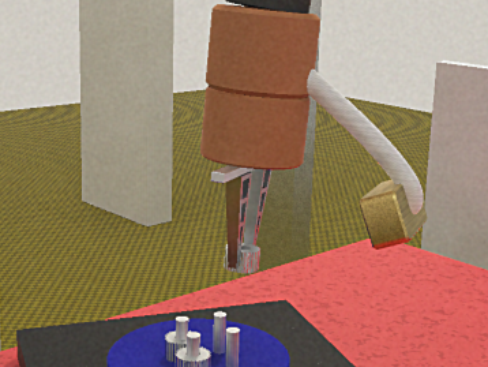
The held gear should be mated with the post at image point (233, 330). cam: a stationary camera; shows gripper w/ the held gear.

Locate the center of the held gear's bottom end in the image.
(241, 268)

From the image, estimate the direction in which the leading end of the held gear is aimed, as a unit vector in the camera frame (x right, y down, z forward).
[-0.10, 0.97, 0.21]

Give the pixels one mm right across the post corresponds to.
1.5

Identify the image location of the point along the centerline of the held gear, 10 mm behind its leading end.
(242, 253)

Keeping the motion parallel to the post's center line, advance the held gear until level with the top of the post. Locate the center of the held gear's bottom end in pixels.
(239, 324)

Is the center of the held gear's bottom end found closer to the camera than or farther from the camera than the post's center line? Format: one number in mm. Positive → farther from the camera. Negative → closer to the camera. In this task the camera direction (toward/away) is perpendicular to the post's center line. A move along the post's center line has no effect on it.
10

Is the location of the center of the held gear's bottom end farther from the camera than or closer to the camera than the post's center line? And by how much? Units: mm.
farther, 10 mm

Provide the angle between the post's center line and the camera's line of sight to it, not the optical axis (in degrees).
66°

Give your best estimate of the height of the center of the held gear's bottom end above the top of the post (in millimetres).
41 mm
